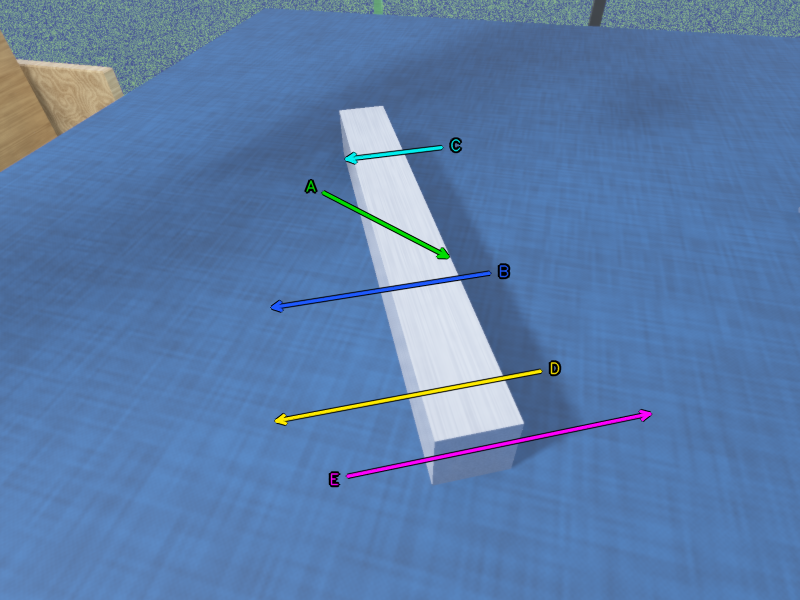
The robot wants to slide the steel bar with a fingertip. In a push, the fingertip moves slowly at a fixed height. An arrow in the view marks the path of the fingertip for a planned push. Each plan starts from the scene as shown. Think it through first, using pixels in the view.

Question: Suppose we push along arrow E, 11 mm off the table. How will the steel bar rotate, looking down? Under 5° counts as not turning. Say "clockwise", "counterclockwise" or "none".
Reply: Center of mass: [399, 237]
Path: [348, 476] to [649, 413]
Looking along the push, its line passes 98 mm right of the center of mass.
Pushing on the right turns it counterclockwise.
Answer: counterclockwise

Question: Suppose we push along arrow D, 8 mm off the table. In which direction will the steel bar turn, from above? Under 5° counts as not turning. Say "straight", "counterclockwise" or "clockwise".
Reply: Center of mass: [399, 237]
Path: [540, 371] to [276, 420]
Looking along the push, its line passes 74 mm left of the center of mass.
Pushing on the left turns it clockwise.
Answer: clockwise

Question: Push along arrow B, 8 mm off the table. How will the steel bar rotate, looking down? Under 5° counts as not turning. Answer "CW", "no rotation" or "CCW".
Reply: Center of mass: [399, 237]
Path: [489, 273] to [272, 307]
Looking along the push, its line passes 25 mm left of the center of mass.
Pushing on the left turns it clockwise.
Answer: CW
